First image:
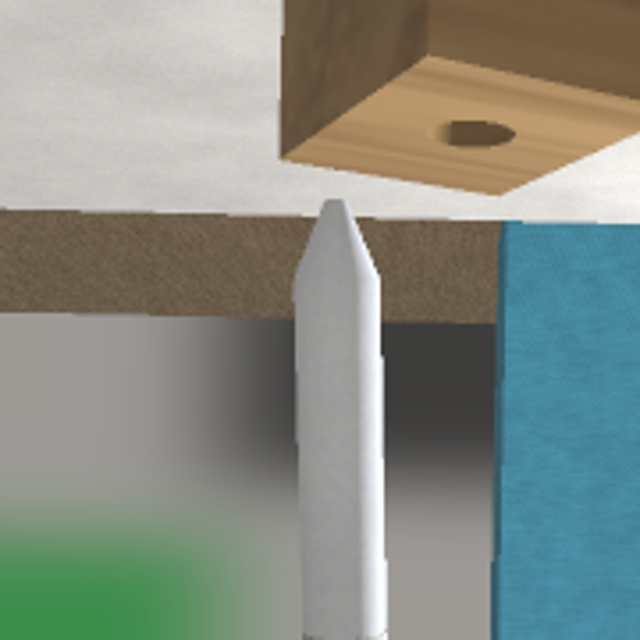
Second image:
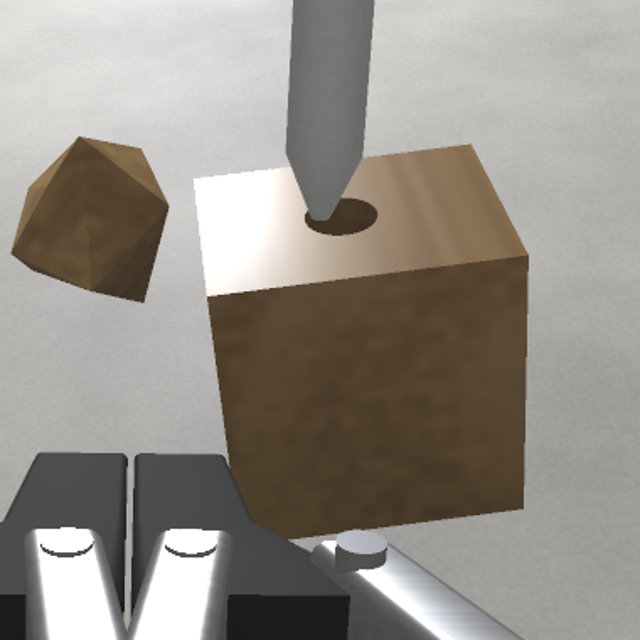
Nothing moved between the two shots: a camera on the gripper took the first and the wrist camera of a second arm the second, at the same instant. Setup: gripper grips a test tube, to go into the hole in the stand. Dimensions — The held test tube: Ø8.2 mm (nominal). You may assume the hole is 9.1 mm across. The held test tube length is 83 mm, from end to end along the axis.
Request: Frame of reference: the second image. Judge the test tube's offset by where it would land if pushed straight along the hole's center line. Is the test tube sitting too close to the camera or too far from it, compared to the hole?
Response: Too close
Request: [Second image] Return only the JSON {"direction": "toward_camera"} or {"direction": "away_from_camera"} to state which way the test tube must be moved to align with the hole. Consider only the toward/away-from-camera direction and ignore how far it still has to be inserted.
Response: {"direction": "away_from_camera"}
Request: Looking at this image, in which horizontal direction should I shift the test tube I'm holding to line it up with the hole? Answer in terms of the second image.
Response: To the right.
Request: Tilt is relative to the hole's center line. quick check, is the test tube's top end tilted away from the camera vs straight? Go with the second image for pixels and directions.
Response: yes
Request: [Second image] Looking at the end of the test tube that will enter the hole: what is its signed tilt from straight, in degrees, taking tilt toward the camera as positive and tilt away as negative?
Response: 7.1°
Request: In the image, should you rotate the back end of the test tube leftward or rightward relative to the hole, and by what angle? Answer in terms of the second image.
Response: Leftward, 7.2°
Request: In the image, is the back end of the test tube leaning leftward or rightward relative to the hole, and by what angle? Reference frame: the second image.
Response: Rightward, 7.2°
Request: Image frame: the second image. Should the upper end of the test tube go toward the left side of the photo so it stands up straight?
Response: Yes
